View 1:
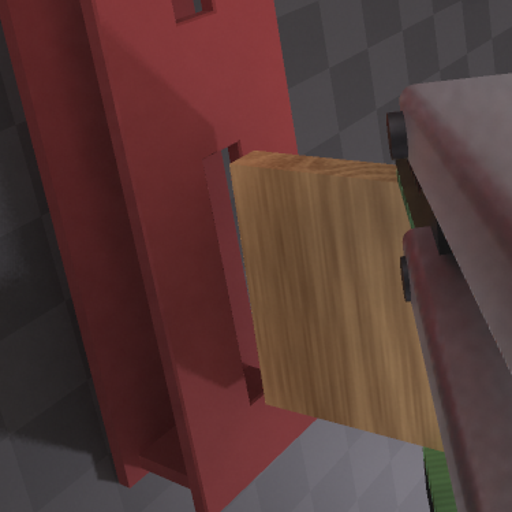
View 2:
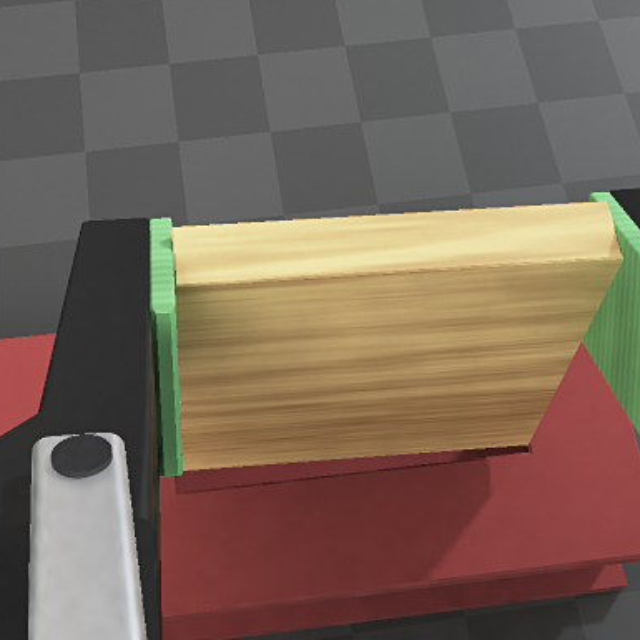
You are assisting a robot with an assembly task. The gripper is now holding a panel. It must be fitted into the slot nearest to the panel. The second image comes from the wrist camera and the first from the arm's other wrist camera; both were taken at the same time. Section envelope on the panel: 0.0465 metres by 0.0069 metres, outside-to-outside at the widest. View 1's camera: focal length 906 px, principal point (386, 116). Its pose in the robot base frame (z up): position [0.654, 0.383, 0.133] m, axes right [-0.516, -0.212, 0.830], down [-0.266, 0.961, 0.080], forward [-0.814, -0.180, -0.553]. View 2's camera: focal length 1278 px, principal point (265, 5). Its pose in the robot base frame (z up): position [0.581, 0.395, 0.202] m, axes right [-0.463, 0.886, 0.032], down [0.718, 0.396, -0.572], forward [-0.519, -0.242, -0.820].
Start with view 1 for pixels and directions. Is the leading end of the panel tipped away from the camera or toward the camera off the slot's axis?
Toward
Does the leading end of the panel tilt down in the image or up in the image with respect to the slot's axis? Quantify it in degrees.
Down, 2.3 degrees
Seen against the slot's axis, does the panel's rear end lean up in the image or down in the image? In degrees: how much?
Up, 2.3 degrees
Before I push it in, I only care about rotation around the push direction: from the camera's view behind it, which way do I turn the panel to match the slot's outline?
Counterclockwise
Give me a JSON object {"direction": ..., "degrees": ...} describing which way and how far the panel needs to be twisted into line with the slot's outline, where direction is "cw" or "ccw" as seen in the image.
{"direction": "ccw", "degrees": 2.0}
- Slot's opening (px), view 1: (245, 276)
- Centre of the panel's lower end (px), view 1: (259, 280)
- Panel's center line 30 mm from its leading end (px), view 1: (408, 308)
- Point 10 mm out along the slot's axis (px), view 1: (287, 286)
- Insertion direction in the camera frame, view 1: [-0.83, -0.08, 0.55]
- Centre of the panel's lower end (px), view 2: (354, 433)
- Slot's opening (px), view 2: (351, 439)
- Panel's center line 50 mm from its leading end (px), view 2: (395, 253)
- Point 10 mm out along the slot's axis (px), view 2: (358, 416)
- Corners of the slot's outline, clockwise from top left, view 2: (173, 427), (515, 389), (529, 451), (178, 491)
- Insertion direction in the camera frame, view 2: [-0.03, 0.57, 0.82]
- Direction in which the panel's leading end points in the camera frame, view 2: [-0.03, 0.64, 0.77]
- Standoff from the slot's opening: 3 mm
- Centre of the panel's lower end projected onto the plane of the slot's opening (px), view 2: (351, 440)
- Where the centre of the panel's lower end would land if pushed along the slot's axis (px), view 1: (244, 276)
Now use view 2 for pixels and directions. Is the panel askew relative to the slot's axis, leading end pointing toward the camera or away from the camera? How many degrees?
Toward, 4.5 degrees
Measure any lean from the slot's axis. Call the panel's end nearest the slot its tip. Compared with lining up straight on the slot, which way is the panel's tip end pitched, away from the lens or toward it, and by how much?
Toward the lens, 4.5°
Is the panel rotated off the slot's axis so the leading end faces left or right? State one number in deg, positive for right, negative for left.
+1.5
